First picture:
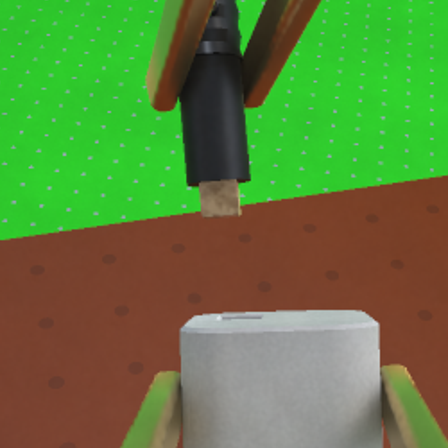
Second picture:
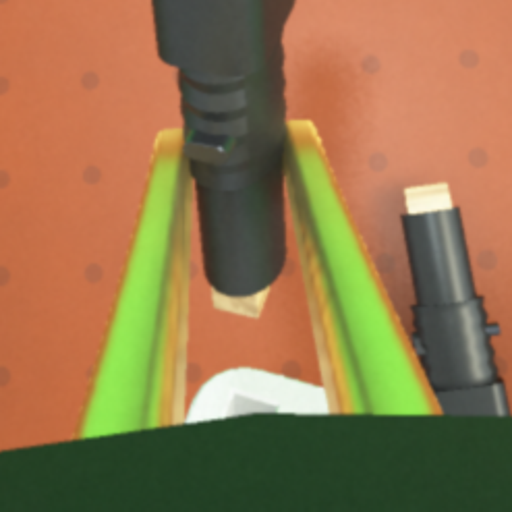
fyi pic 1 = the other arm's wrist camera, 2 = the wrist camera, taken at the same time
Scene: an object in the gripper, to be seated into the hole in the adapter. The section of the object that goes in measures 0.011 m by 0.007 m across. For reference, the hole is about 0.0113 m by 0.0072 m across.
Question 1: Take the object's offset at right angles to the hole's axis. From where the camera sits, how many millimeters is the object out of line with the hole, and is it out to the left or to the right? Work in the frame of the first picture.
2.8 mm, to the left

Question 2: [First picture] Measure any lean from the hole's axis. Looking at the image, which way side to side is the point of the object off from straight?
Right

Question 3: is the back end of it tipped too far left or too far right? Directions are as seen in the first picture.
left

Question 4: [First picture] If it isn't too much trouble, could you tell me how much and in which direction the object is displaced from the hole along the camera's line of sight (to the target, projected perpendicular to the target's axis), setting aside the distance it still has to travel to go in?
11.8 mm away from the camera

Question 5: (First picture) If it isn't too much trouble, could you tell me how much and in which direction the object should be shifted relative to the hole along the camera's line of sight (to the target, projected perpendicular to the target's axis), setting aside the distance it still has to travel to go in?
11.8 mm toward the camera

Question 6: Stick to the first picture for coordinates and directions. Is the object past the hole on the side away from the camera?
Yes
